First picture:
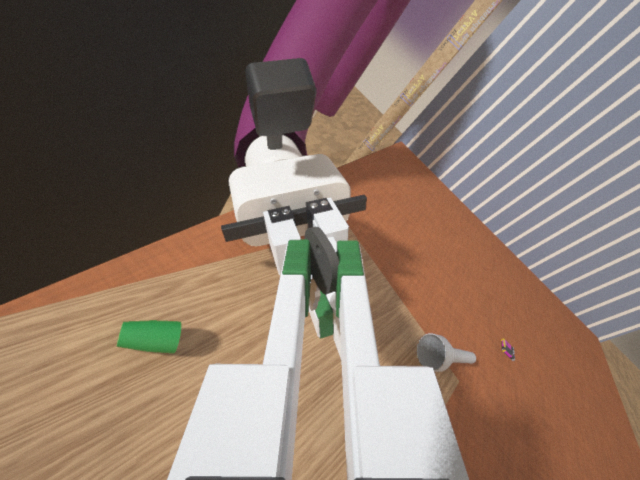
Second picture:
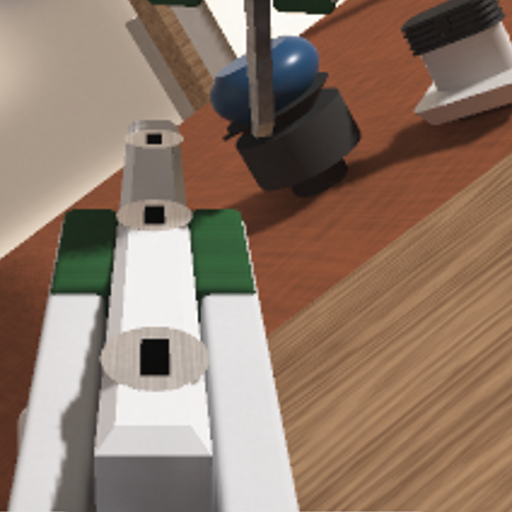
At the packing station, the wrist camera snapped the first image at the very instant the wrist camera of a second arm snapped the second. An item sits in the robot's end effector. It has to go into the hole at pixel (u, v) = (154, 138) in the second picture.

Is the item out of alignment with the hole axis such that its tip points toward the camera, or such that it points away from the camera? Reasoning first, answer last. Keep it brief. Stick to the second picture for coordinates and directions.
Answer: If it were straight, the item would be seen about 72° from end-on
It's seen about 69° from end-on
Its tail end leans 72 - 69 = 3° toward the camera, so its tip points away from the camera
Answer: Away
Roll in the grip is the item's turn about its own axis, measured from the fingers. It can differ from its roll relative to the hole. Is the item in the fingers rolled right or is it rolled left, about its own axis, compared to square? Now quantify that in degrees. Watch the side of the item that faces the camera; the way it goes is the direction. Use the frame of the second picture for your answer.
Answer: 27 deg right
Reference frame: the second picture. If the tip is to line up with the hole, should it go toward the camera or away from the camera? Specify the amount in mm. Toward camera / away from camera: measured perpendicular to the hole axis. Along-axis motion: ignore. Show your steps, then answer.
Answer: The second picture: tip at (262, 134), hole at (154, 138)
The first picture: tip at (312, 308), hole at (369, 371)
Let g be the gap along the axis, d the offset away from the second picture's camera, and s the offset to the right in the second picture
s ≈ 19.7 mm
In the second picture it looks 0.6 mm out along the axis: 0.95 g + 0.32 d - 0.02 s = 0.6
In the first picture it looks 12.5 mm out along the axis: 0.31 g - 0.68 d - 0.66 s = 12.5
Solving: g = 11.9 mm, d = -32.1 mm
Answer: 32.1 mm away
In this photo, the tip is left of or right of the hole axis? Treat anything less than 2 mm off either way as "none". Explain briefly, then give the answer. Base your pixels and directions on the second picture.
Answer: Tip at (262, 134), hole at (154, 138)
Gap along the axis ≈ 12.0 mm
Pushed straight in, it lands at (257, 201)
Its miss has a component of 104.1 px right
Scale that way ≈ 5.27 px/mm
Offset = 104.1 / 5.27 = 19.8 mm
Answer: Right
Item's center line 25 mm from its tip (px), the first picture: (317, 279)
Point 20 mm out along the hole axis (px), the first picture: (375, 357)
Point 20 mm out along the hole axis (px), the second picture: (154, 44)
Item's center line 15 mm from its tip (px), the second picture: (258, 43)
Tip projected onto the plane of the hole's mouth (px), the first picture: (313, 319)
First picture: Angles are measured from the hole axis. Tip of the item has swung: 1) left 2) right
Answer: 1
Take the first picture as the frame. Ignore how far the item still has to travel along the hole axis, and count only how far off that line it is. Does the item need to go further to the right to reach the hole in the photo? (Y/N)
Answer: Y
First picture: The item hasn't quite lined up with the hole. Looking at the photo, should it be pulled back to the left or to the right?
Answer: It should be pulled back to the right.
